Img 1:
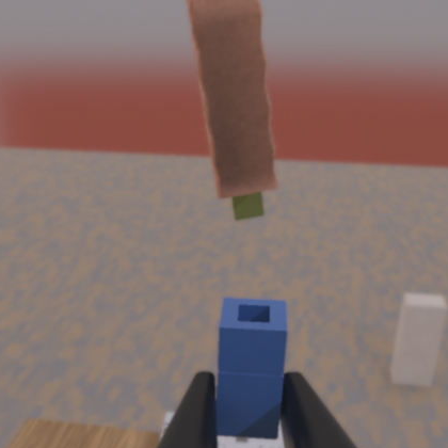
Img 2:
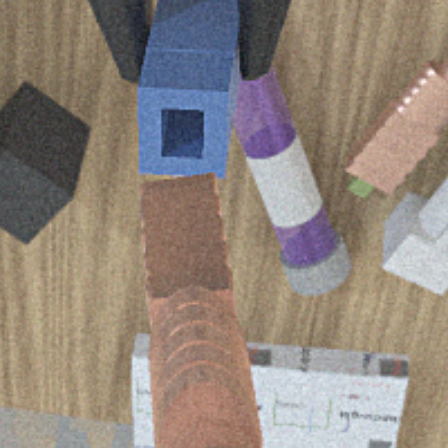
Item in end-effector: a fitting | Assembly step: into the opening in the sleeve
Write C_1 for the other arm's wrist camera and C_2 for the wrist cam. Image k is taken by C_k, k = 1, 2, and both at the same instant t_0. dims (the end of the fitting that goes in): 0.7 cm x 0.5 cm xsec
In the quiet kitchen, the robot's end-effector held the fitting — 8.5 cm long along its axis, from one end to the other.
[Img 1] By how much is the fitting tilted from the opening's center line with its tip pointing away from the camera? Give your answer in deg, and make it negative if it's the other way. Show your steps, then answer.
If it were straight, the fitting would be seen about 75° from end-on
It's seen about 62° from end-on
Its tail end leans 75 - 62 = 13° closer to the camera, so its tip points farther from the camera
Answer: 13
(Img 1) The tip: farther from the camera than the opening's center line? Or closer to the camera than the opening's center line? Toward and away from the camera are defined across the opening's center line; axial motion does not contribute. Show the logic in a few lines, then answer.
Img 1: tip at (247, 209), opening at (253, 313)
Img 2: tip at (182, 222), opening at (182, 133)
Let g be the gap along the axis, d the offset away from img 1's camera, and s the offset to the right in img 1
s ≈ -2.3 mm
In img 1 it looks 18.0 mm out along the axis: 0.92 g + 0.4 d = 18.0
In img 2 it looks 11.0 mm out along the axis: 0.59 g + 0.8 d + 0.12 s = 11.0
Solving: g = 19.8 mm, d = -0.5 mm
Answer: closer
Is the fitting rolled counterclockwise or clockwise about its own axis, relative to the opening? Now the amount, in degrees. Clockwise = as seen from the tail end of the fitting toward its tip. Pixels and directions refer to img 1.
counterclockwise, 8 degrees
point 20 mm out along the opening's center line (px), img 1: (260, 208)
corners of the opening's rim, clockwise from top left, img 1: (238, 304), (269, 305), (269, 322), (237, 321)
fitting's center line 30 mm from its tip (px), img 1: (223, 25)
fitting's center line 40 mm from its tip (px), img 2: (201, 384)
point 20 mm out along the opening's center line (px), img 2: (164, 225)
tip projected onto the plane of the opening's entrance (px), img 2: (198, 130)
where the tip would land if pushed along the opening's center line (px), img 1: (241, 314)
